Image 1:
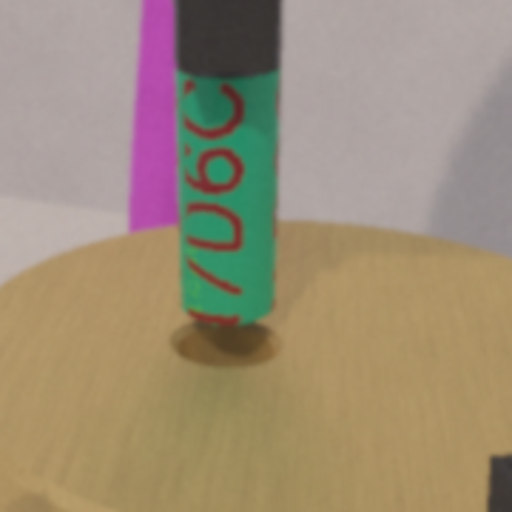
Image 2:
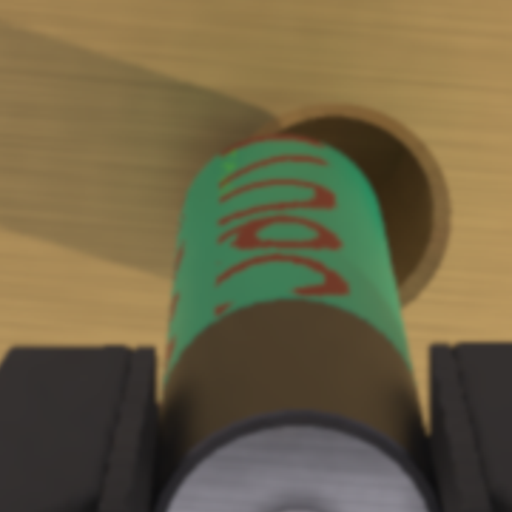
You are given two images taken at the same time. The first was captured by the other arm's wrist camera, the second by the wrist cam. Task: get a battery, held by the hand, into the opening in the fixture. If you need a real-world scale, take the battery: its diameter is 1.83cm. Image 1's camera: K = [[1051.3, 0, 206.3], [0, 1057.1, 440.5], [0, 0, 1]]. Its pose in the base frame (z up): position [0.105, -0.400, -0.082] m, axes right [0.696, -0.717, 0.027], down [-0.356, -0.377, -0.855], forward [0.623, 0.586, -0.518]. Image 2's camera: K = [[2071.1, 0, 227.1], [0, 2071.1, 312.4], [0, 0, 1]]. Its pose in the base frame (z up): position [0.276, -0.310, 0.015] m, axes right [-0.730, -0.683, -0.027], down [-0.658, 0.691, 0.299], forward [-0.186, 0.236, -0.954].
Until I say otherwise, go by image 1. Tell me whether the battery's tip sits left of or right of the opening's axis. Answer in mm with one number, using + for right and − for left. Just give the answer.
+0.1
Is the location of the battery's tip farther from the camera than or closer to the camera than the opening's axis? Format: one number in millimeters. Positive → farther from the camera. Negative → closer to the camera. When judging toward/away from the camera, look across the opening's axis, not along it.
+4.9
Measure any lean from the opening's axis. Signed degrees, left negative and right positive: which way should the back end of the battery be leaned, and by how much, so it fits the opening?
+2°
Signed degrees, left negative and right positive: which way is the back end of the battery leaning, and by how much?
-2°
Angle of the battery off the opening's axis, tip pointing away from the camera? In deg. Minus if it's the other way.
+1
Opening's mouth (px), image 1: [226, 341]
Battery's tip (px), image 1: [227, 305]
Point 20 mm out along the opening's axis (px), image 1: [230, 241]
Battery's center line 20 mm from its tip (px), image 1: [227, 204]
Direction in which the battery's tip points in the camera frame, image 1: [0.01, 0.85, 0.53]
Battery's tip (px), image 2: [279, 232]
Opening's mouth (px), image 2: [333, 219]
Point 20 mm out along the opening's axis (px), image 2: [338, 280]
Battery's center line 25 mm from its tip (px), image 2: [284, 326]
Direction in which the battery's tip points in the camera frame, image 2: [0.01, -0.33, 0.94]
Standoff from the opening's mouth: 5.3 mm
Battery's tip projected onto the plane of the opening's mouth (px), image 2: [279, 217]
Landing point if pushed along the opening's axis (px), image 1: [226, 330]
